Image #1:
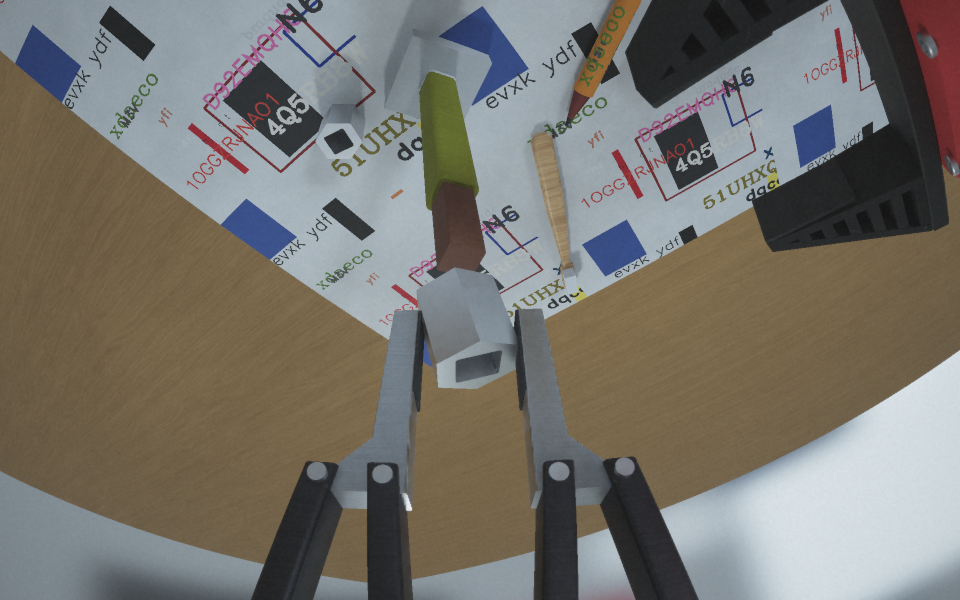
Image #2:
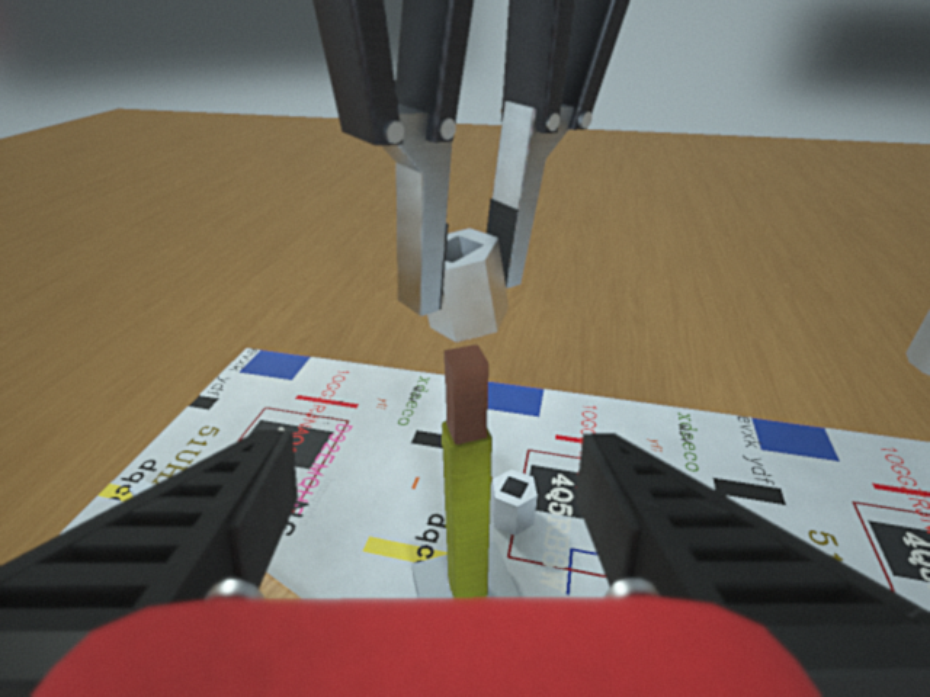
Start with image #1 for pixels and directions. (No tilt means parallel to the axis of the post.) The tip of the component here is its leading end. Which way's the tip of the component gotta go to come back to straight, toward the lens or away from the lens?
Away
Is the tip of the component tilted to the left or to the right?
The tip is tilted to the left.
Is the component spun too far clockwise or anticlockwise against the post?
anticlockwise
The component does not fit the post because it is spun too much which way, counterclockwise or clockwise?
counterclockwise
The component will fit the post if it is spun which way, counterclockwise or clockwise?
clockwise
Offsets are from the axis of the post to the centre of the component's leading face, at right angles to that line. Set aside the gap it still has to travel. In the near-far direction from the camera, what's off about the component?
It's too far from the camera.
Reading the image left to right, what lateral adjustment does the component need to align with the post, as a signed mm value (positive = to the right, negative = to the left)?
+4 mm
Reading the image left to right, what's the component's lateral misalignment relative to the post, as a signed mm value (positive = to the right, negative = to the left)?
-4 mm
